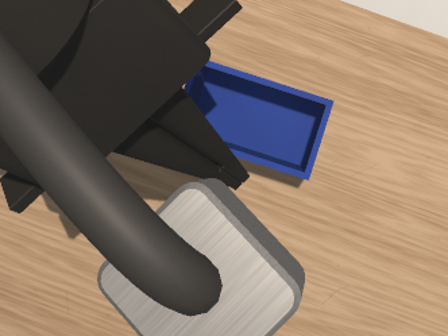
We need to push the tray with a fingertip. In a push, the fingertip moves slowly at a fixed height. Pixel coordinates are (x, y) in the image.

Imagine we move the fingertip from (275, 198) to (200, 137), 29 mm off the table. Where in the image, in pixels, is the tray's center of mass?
(254, 117)

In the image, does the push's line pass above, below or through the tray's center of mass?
Below it

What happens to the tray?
It slides, and turns clockwise by about 15° (seen from above).
